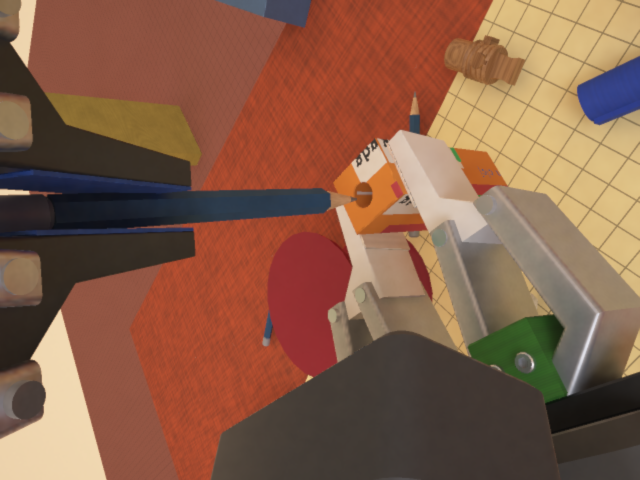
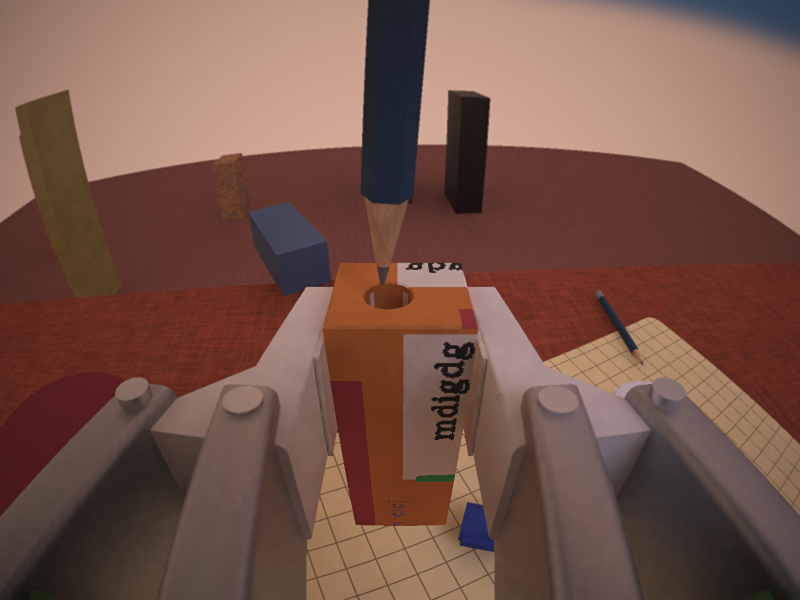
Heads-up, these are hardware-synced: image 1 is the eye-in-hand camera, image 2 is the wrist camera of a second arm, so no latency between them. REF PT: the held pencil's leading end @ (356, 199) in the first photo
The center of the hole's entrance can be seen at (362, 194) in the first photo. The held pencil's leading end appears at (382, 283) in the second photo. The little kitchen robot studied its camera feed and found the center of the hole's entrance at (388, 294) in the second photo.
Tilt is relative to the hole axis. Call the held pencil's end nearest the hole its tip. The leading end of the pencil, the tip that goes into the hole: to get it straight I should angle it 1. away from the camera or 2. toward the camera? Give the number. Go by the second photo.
2
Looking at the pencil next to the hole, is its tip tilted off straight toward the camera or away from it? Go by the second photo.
Its tip is tilted off away from the camera.
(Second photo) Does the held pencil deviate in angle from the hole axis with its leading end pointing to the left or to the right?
Left
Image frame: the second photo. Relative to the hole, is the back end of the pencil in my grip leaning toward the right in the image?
Yes
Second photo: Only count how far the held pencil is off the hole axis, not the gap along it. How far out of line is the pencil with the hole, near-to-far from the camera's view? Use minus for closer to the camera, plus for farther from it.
-0.9 mm
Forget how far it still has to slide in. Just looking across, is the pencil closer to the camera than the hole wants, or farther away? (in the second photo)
closer
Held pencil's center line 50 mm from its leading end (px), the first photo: (214, 206)
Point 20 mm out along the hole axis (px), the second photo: (386, 168)
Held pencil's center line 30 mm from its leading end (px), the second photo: (393, 79)
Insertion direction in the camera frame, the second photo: [0.00, 0.85, 0.53]
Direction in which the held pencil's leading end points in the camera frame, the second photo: [-0.07, 0.80, 0.60]
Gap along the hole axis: 2.5 mm
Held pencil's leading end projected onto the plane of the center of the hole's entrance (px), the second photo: (382, 297)
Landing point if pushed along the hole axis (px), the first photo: (362, 199)
